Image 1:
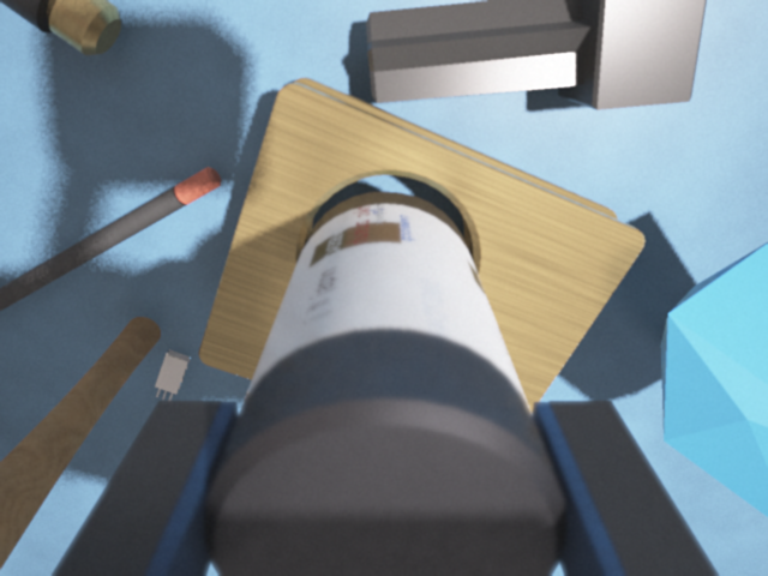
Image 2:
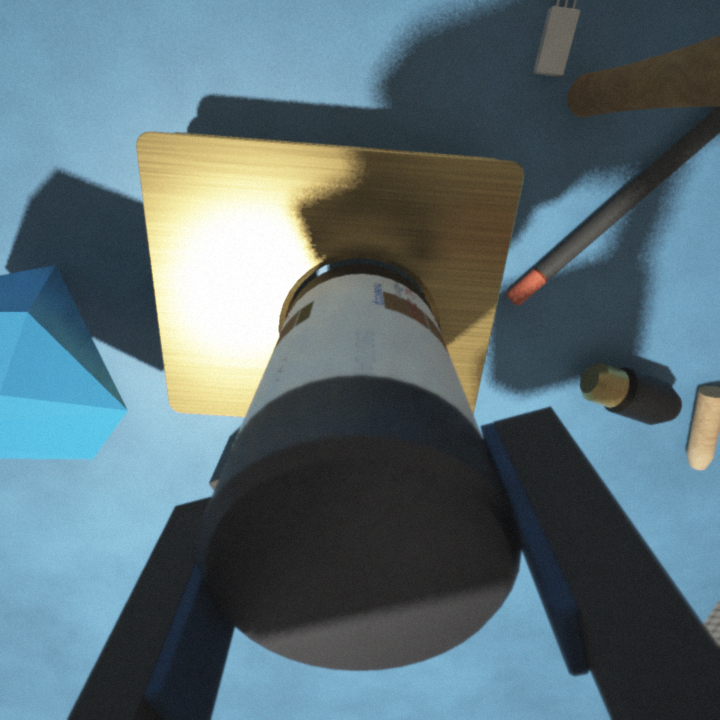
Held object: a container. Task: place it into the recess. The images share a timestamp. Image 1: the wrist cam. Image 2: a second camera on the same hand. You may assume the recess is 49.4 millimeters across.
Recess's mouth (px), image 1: (388, 261)
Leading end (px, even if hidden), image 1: (385, 271)
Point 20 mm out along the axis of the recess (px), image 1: (389, 292)
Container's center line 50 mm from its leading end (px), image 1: (385, 376)
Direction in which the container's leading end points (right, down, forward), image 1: [0.00, -0.43, 0.90]
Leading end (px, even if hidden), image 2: (360, 335)
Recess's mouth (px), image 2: (359, 334)
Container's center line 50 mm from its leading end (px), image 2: (360, 424)
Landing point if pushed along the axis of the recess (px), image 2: (360, 330)
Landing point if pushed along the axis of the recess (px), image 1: (385, 265)
